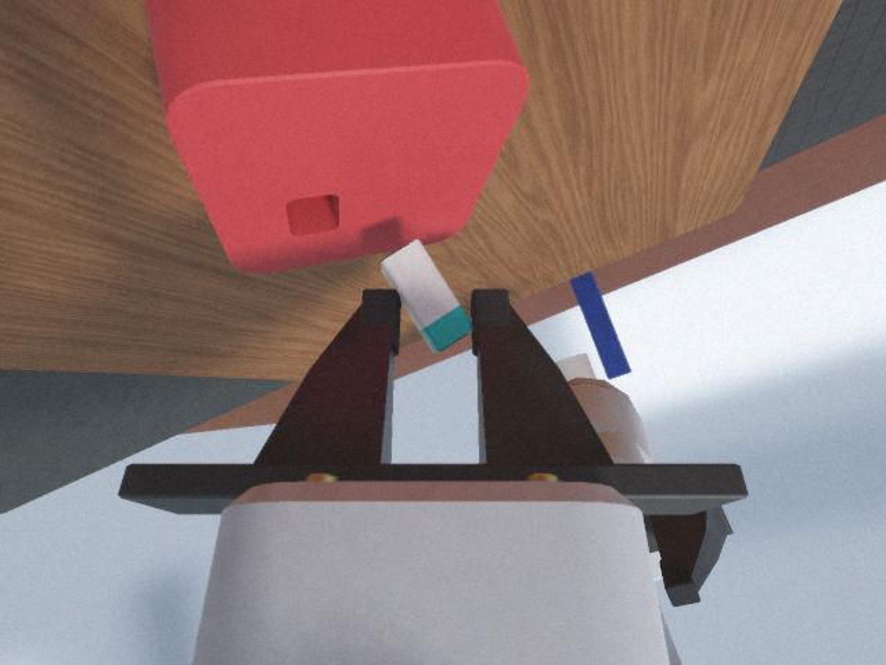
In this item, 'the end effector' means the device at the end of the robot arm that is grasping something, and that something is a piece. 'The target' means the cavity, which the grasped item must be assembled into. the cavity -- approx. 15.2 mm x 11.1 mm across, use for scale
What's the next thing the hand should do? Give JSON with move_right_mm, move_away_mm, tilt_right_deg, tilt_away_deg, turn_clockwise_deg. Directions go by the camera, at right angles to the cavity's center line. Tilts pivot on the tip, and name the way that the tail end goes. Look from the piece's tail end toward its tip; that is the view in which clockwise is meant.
{"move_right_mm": -16.2, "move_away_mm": -8.9, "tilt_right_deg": -17, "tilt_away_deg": -14, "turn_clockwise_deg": 10}
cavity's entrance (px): (314, 216)
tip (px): (398, 254)
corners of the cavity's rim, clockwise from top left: (284, 200), (339, 193), (339, 229), (291, 237)
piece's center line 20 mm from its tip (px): (443, 325)
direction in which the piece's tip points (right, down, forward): [-0.54, -0.84, -0.03]
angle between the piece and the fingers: 43.0 deg

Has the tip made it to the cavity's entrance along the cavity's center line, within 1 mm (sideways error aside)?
no
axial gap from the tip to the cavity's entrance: 9.9 mm
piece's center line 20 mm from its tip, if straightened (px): (421, 333)
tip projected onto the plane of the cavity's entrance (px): (387, 218)
